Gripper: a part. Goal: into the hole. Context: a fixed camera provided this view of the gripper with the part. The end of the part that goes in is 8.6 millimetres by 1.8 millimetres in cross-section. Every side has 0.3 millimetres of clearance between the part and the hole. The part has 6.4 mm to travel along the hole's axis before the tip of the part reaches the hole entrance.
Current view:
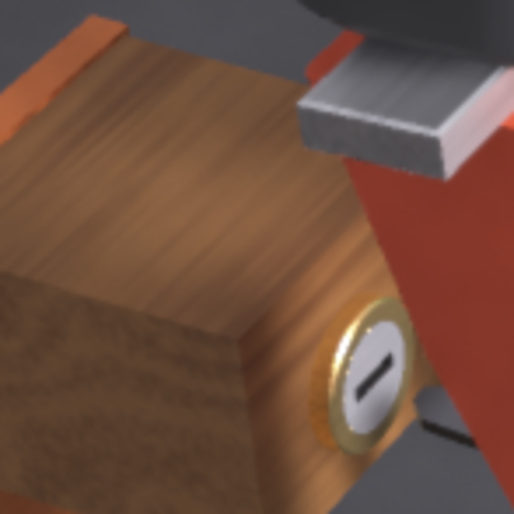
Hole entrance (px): x=373, y=377
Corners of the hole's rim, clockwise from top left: x=391, y=350, x=393, y=365, x=356, y=405, x=354, y=389
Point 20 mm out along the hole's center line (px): x=513, y=418
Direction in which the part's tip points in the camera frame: [-0.91, -0.34, 0.24]
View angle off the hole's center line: 63°
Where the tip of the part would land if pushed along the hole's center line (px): x=374, y=385

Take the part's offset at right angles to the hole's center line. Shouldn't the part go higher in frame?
Yes

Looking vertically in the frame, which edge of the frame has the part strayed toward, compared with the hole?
The bottom edge
